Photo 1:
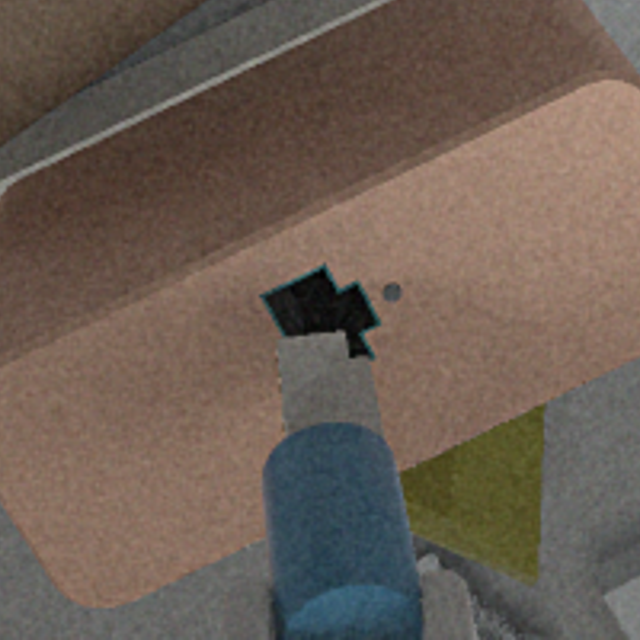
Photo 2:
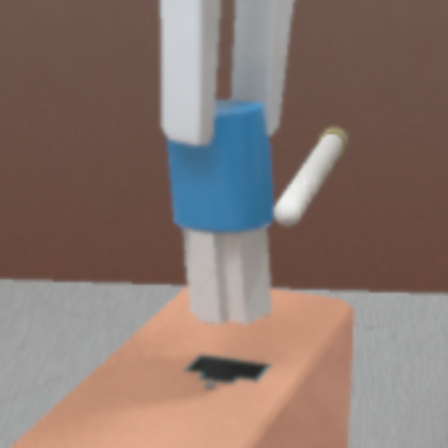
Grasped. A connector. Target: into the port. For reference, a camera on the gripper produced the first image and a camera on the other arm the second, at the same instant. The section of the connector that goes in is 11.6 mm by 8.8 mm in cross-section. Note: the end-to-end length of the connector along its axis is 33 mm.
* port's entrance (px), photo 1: [318, 327]
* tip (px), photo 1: [313, 382]
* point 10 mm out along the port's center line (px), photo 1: [328, 382]
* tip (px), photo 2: [231, 314]
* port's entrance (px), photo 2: [228, 367]
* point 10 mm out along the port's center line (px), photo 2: [228, 310]
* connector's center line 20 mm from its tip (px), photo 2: [221, 191]
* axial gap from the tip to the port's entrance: 8.7 mm
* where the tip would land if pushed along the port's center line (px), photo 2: [230, 364]
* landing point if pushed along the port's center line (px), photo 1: [306, 333]

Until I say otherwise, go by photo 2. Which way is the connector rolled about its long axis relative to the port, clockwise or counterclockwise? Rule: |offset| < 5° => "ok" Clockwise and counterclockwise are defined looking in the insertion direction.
clockwise

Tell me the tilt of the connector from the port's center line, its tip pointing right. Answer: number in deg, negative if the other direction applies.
5

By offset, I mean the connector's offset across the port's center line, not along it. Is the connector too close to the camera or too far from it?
Too far

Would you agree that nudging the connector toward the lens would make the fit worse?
No

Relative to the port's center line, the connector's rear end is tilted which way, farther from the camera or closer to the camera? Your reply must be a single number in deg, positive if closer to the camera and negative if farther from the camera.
-4

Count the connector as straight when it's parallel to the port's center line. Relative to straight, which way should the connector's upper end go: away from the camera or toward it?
Its upper end should go toward the camera.

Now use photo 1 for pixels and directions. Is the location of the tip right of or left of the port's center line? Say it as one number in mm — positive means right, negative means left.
-1.4

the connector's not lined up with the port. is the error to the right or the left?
to the left
